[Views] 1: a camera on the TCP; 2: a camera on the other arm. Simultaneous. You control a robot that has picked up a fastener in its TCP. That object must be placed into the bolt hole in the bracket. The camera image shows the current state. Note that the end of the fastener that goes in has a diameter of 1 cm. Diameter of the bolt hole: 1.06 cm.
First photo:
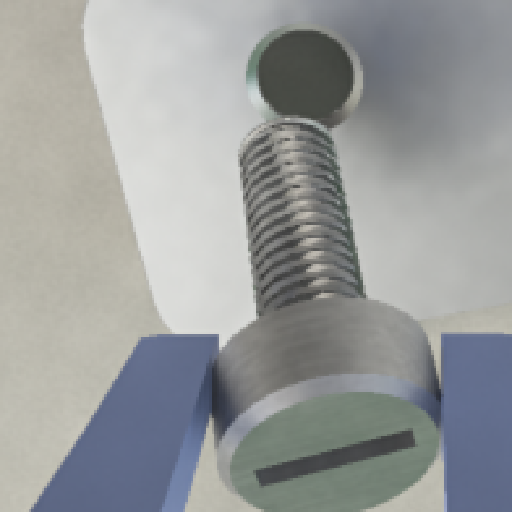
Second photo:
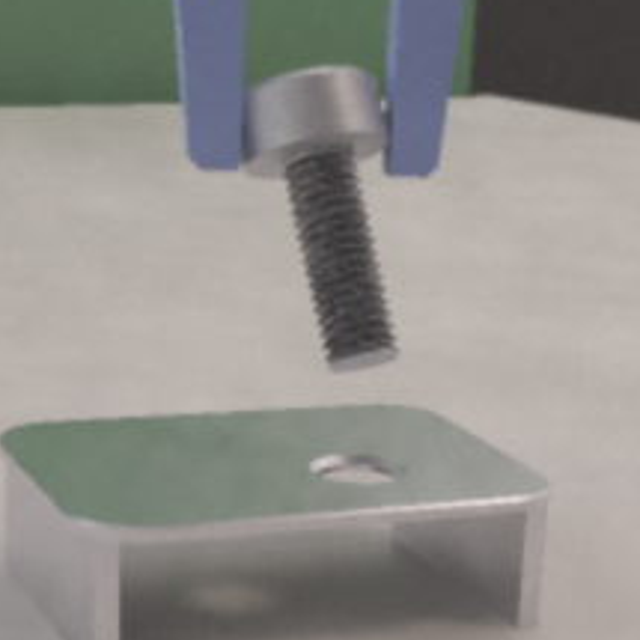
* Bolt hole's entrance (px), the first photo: (304, 79)
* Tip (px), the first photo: (286, 150)
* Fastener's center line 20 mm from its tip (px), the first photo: (311, 304)
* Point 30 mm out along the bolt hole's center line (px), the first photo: (276, 178)
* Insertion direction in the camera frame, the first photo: [-0.02, -0.25, 0.97]
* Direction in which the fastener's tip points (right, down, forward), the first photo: [-0.20, -0.62, 0.76]
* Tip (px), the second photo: (364, 363)
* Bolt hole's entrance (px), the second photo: (359, 468)
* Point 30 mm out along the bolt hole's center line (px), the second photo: (370, 234)
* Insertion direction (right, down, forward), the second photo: [-0.07, 0.94, 0.33]
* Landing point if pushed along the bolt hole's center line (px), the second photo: (359, 461)
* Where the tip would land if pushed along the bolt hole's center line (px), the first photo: (297, 110)
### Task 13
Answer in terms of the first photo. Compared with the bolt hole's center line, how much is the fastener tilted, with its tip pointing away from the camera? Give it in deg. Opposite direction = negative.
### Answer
-21
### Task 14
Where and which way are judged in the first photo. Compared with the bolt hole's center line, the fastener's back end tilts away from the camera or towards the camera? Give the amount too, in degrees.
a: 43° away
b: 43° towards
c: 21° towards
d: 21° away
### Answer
d
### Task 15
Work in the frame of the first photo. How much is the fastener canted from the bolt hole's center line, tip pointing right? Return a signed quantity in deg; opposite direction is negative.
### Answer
-17
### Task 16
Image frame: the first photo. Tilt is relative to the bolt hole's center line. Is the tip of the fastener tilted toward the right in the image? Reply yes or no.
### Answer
no
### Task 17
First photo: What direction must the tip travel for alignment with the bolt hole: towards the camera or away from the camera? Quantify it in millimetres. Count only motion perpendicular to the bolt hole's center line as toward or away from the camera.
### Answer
3.6 mm towards
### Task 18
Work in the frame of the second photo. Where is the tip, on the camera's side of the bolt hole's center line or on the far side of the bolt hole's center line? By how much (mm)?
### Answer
3.6 mm to the far side
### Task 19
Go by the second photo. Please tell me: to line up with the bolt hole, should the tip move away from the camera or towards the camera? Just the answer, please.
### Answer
Towards
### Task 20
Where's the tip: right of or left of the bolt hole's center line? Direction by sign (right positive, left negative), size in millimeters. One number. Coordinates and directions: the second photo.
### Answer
0.0
